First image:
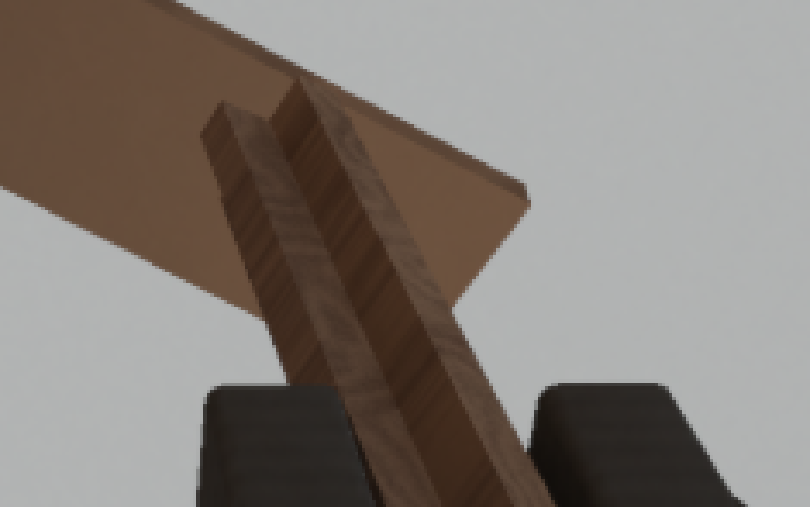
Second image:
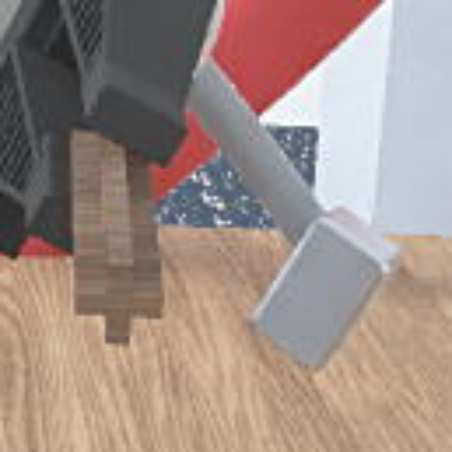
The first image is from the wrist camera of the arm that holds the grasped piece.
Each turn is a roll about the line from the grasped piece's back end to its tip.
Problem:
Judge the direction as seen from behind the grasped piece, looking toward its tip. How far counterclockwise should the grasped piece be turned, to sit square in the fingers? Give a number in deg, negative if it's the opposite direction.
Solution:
26
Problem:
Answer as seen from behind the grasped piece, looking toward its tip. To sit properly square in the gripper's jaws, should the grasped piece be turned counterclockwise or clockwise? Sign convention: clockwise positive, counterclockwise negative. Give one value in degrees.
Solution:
-26
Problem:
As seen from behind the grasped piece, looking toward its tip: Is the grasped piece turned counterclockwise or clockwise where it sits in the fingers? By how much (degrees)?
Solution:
26° clockwise
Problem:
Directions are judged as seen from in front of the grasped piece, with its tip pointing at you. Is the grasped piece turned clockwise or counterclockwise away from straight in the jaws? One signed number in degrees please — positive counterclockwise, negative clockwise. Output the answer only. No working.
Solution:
26
